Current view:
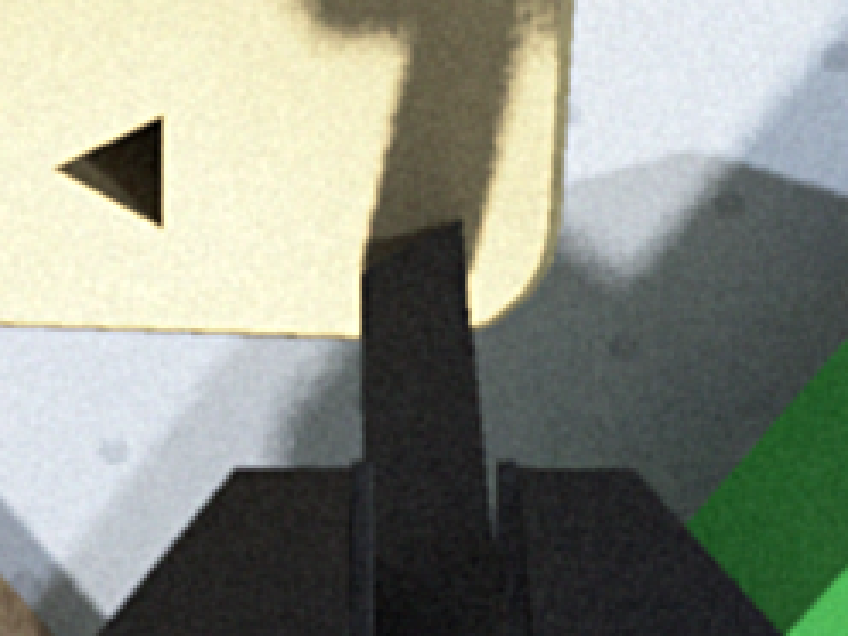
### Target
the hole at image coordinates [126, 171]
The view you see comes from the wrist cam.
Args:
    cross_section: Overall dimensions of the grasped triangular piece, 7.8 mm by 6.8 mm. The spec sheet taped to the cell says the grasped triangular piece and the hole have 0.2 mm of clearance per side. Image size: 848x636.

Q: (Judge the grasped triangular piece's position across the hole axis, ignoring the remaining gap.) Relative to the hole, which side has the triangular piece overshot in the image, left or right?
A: Right
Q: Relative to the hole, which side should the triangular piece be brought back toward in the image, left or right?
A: Left
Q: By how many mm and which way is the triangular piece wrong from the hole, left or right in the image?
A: 20 mm right
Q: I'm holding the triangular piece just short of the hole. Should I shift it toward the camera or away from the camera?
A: I should shift it toward the camera.
